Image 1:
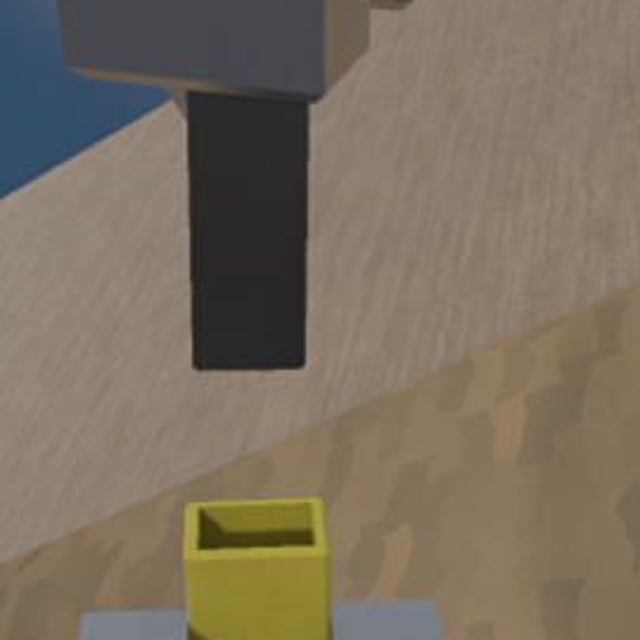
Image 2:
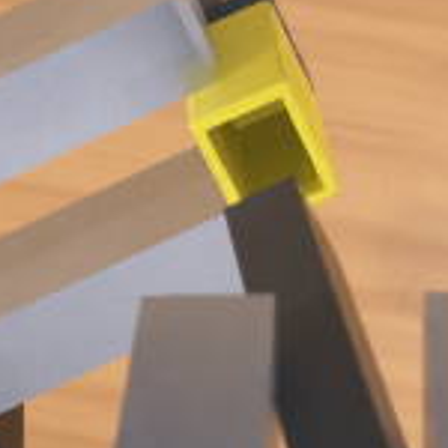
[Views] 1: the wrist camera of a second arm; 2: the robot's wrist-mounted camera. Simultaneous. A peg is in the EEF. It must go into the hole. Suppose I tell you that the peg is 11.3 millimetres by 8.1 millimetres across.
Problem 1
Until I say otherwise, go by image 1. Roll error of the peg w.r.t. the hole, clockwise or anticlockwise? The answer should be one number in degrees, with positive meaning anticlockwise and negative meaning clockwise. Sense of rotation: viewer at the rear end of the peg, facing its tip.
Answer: 2
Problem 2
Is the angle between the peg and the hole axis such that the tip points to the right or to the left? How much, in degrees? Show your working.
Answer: Tip at (247, 358)
20 mm back along its center line: (246, 163)
If it were straight, that would be at (240, 166)
The difference has a component of 6.7 px to the right
At about 10.39 px/mm, that's 6.7 / 10.39 = 0.6 mm
Its rear end leans asin(0.6 / 20) = 2° that way, so its tip points to the left
Final answer: 2 degrees left
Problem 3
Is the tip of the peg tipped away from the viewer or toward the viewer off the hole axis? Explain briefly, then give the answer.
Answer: If it were straight, the peg would be seen about 66° from end-on
It's seen about 69° from end-on
Its rear end leans 69 - 66 = 3° away from the viewer, so its tip points toward the viewer
Final answer: toward
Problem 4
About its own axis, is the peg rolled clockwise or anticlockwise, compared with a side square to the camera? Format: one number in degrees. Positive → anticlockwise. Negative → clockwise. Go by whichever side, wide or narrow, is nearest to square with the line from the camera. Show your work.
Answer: Across its tip, its midline runs from (198, 359) to (295, 358)
Square to the camera, that would run from (198, 358) to (295, 358)
So it's rolled about 2° anticlockwise
Final answer: 2
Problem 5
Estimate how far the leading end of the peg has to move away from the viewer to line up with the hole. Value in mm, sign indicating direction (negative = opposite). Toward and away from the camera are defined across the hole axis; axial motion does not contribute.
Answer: -0.2
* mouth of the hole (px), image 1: (255, 525)
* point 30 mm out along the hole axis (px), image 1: (245, 262)
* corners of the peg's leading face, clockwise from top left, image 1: (198, 348), (293, 346), (298, 369), (199, 371)
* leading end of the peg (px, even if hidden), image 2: (280, 231)
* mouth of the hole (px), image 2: (266, 160)
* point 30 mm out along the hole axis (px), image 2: (287, 278)
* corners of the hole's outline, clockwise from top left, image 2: (205, 130), (281, 97), (326, 188), (251, 221)
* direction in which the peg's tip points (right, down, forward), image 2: [-0.20, -0.42, 0.89]
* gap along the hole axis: 19.6 mm
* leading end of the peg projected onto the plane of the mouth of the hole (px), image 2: (267, 157)
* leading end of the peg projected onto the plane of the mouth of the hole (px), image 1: (253, 524)
